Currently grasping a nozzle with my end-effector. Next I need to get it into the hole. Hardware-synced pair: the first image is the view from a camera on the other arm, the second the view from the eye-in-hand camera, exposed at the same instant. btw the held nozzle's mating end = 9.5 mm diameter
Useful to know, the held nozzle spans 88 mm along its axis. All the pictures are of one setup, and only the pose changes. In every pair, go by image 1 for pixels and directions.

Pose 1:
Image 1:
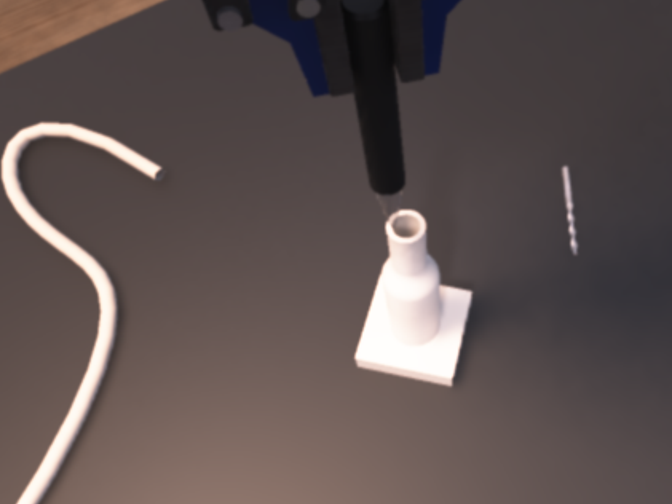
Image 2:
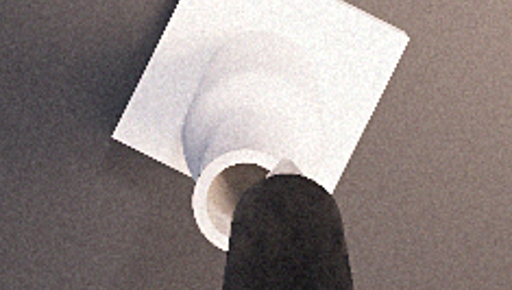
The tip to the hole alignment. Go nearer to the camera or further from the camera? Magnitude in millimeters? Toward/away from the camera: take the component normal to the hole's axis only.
8.8 mm further
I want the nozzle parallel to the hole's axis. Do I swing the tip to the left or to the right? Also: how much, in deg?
0°
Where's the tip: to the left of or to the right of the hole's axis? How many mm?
4.2 mm left
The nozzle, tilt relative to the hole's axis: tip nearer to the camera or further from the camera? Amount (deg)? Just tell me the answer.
0°

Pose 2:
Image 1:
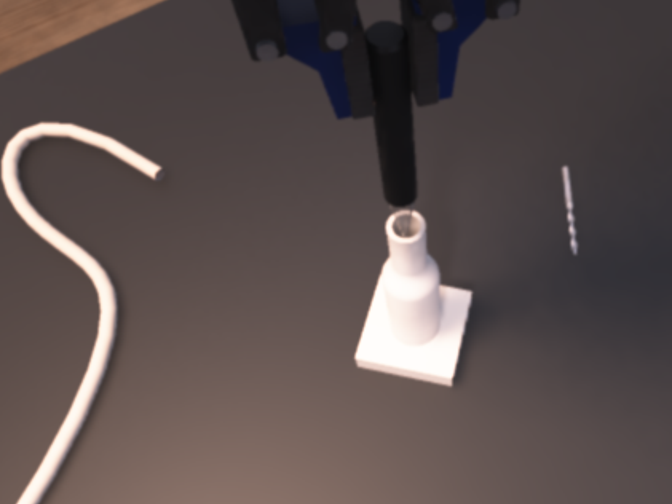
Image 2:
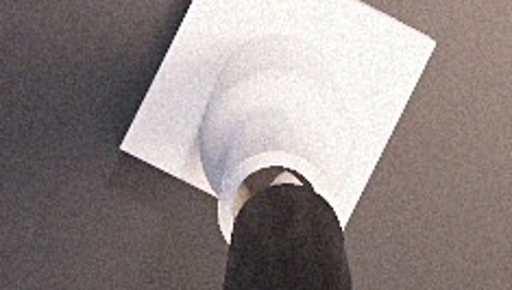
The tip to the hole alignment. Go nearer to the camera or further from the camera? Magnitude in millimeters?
3.7 mm further
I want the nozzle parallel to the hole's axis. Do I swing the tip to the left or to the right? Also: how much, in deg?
0°
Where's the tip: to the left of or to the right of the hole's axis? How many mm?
0.7 mm left
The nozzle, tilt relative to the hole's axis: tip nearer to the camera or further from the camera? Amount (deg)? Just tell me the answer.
0°

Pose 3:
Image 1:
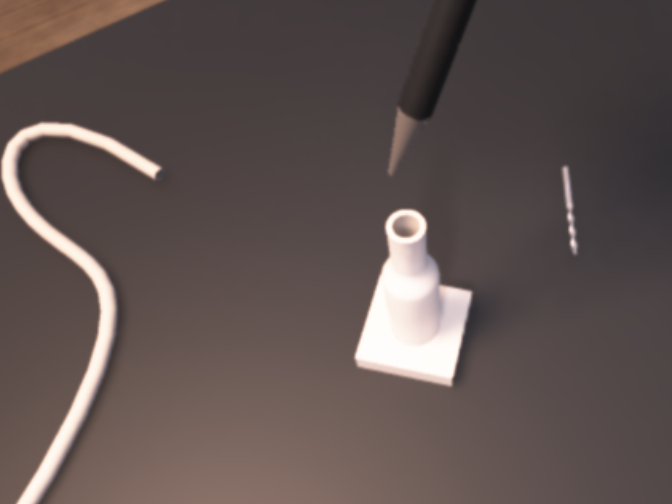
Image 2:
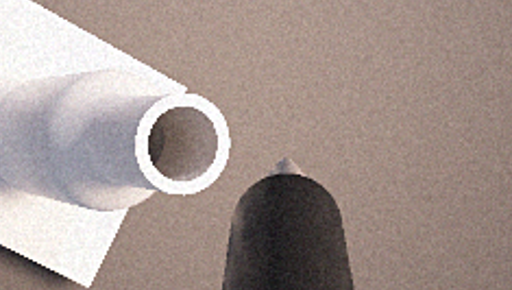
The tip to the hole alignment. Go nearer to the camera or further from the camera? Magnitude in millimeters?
1.7 mm nearer
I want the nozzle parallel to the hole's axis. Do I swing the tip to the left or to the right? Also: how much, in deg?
22° right
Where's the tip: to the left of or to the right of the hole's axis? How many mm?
3.1 mm left
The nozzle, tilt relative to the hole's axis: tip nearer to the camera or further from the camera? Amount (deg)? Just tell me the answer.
16° nearer
